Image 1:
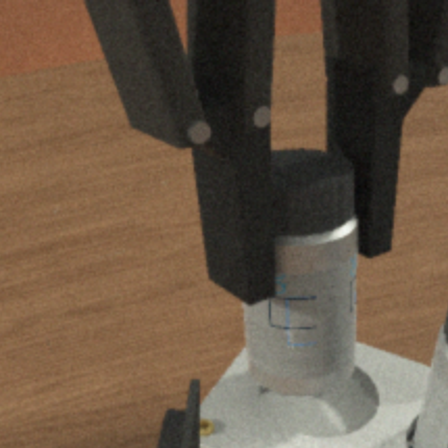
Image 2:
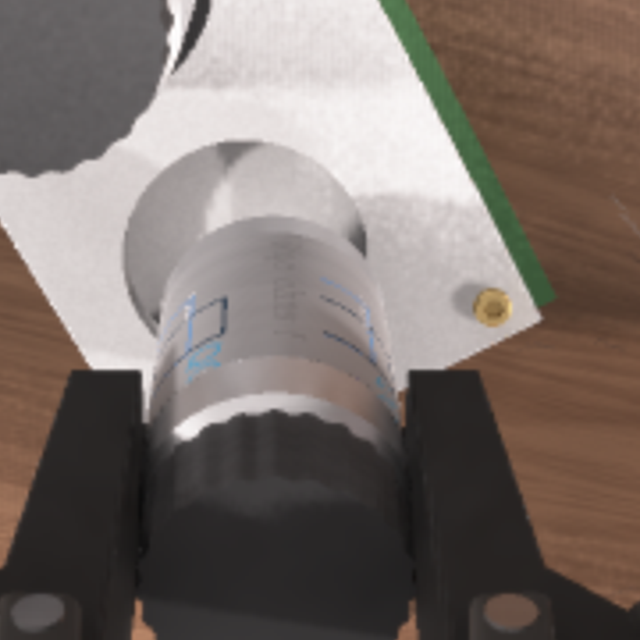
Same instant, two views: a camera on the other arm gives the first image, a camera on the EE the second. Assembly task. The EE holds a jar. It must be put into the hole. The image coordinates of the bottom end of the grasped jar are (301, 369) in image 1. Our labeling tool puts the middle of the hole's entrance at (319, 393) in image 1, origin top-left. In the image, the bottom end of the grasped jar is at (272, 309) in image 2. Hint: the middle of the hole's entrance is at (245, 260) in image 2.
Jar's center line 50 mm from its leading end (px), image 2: (275, 534)

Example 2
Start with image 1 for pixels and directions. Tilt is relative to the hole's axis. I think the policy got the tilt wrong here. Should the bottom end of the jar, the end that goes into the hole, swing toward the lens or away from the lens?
away

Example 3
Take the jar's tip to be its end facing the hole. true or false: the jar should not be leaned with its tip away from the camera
false
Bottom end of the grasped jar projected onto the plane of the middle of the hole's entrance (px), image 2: (272, 290)
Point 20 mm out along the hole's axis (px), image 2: (243, 307)
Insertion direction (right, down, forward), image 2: [-0.01, -0.36, 0.93]
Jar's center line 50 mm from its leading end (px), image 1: (296, 203)

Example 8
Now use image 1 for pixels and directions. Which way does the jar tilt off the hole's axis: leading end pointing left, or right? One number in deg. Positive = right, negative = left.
6

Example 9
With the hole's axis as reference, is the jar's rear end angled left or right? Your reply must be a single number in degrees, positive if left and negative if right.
6

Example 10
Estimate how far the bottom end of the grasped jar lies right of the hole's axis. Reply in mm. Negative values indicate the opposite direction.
-6

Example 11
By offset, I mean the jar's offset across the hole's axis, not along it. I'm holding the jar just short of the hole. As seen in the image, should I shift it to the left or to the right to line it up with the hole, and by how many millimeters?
To the right, 6 mm
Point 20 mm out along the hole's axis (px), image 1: (326, 340)
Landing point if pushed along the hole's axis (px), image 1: (299, 390)
